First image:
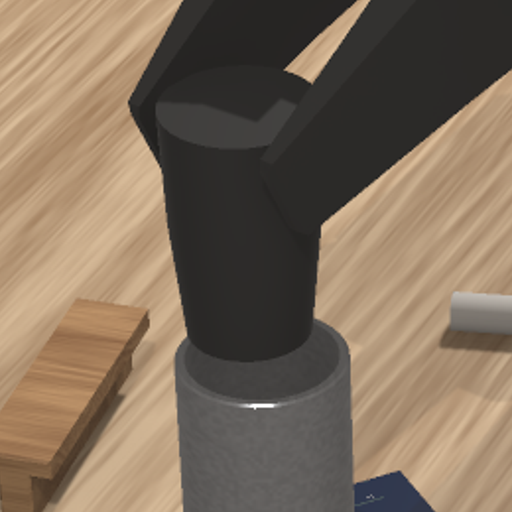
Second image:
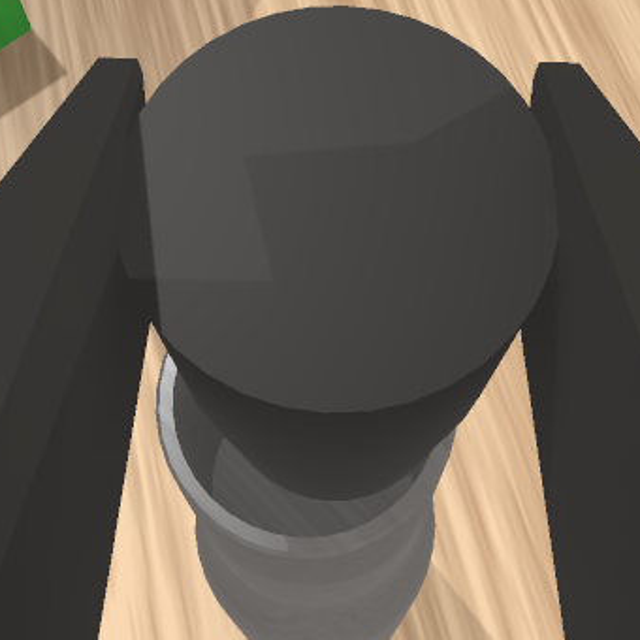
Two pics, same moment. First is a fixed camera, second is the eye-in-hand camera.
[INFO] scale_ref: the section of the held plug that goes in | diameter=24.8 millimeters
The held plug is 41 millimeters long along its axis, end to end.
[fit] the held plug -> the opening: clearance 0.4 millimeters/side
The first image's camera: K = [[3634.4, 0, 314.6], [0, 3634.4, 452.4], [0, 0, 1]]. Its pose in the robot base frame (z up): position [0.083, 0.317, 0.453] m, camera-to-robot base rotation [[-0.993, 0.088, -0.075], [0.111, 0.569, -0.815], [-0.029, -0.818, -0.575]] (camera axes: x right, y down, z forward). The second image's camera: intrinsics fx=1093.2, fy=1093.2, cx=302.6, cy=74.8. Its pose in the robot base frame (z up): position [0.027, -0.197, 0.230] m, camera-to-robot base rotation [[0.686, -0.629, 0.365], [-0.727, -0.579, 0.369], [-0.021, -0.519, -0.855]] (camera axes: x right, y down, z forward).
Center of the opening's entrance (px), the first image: (262, 356)
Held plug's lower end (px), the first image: (249, 327)
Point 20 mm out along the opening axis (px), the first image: (257, 252)
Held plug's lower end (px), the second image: (333, 381)
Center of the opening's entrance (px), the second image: (306, 393)
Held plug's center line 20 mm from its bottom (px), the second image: (334, 308)
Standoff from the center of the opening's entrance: 4.6 mm
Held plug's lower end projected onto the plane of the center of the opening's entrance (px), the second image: (333, 395)
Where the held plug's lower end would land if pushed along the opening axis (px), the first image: (250, 350)

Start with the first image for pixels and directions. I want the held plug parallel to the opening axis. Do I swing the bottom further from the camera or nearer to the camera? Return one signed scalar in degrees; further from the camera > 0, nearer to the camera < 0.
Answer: 0

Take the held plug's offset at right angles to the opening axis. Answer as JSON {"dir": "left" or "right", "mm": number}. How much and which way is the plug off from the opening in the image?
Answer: {"dir": "left", "mm": 1.8}

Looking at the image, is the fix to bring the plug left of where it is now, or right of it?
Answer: The fix is to bring it right.

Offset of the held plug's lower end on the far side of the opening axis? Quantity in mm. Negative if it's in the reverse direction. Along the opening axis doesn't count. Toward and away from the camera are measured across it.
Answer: +1.9
